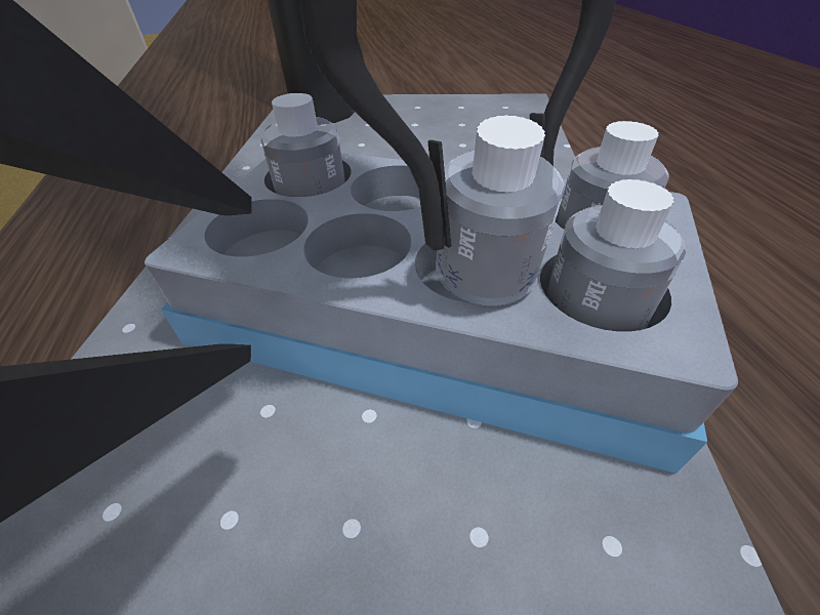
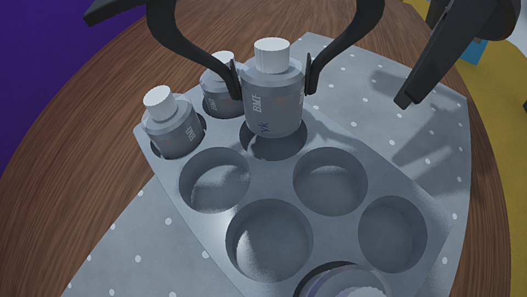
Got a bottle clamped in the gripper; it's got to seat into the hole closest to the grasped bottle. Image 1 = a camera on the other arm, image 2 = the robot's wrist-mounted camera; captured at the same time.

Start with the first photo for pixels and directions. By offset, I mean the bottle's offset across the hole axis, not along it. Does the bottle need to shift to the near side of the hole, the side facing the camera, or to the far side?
far

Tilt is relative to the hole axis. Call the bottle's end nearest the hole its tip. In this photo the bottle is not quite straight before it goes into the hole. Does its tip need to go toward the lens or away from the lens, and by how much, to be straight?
Toward the lens, 5°

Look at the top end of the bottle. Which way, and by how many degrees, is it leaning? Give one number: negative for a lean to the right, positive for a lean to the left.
-2°

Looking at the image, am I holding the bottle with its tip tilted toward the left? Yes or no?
Yes

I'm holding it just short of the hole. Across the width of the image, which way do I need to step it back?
To the left.
